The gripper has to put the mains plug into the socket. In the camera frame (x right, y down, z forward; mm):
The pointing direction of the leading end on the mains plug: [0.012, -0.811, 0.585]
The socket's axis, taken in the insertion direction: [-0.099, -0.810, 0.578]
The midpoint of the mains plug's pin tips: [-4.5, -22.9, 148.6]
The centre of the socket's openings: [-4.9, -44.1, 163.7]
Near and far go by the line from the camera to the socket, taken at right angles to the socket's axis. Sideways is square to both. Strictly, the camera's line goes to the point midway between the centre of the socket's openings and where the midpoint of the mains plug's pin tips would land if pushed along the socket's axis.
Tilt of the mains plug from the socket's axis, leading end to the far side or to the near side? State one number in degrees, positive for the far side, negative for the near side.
+0.7
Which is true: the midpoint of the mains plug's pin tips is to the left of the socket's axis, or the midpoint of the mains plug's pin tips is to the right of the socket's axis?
Left
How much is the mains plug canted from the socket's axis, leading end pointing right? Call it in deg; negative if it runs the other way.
+6.3
